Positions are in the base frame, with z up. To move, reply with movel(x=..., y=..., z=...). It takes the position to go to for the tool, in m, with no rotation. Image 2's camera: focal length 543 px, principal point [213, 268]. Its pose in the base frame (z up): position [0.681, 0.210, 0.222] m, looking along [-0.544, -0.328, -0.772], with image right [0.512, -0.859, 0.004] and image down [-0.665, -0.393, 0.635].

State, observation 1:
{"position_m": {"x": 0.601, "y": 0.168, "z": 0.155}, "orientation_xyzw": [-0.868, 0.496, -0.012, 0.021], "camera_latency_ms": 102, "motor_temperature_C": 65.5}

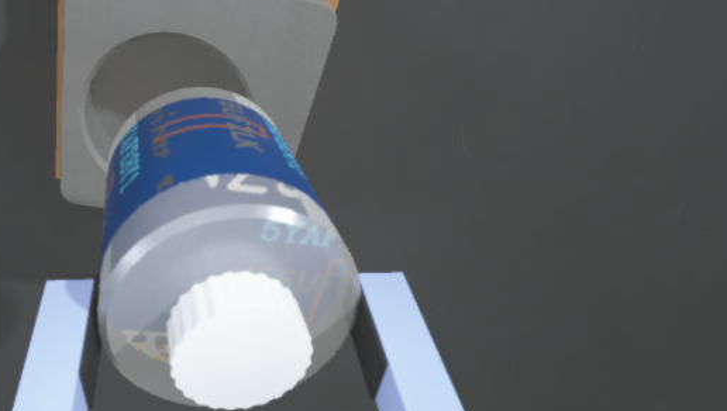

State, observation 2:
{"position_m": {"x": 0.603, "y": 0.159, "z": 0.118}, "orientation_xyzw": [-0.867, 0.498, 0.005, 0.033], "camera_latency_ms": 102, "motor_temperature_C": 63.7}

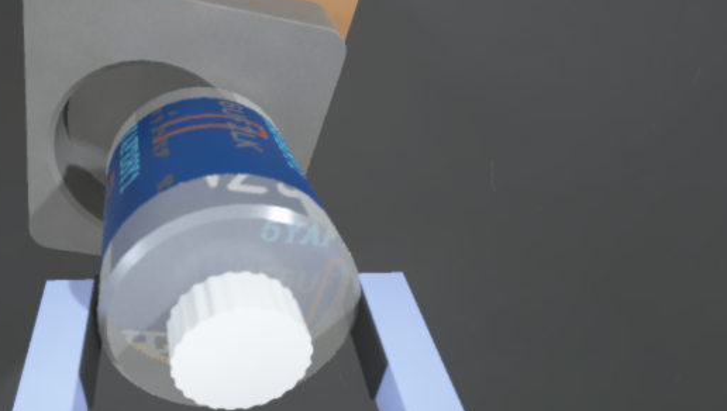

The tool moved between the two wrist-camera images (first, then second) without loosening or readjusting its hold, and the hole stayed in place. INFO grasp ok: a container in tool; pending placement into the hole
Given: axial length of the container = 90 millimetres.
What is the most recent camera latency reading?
102 ms

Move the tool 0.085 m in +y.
movel(x=0.603, y=0.244, z=0.118)
